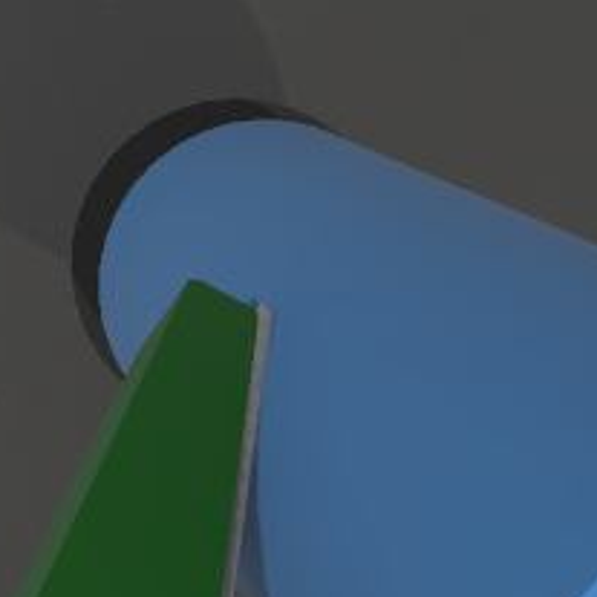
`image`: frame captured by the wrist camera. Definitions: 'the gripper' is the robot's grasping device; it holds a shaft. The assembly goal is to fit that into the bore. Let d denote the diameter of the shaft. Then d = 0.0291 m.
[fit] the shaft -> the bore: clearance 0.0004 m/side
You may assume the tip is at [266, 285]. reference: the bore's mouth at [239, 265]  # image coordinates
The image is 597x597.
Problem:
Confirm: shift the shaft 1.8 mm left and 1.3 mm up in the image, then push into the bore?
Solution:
Not yet. Swing the shaft's back end 4 deg left and 3 deg up in the image, pivoting on its tip. Then make that move, and slide it straight in.
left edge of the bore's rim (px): [71, 268]
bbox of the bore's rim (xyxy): [71, 98, 402, 428]
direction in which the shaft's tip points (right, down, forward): [-0.26, -0.20, 0.94]
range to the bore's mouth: 18.5 cm
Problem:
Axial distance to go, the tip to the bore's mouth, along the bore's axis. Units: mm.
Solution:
Unclear from nearly end-on: roughly 0 to 13 mm. A look from the side would help.
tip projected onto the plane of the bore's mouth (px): [259, 279]
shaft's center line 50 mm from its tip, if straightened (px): [352, 370]
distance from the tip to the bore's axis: 2.2 mm
